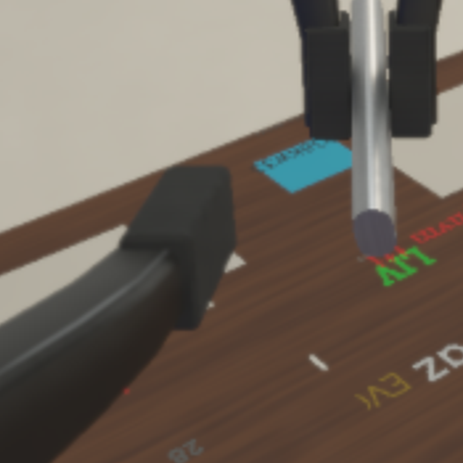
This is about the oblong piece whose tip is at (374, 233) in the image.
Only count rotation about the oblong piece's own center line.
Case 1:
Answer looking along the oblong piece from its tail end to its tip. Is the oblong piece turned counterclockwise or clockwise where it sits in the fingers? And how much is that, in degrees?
clockwise, 10°

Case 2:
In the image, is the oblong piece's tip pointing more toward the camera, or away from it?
toward
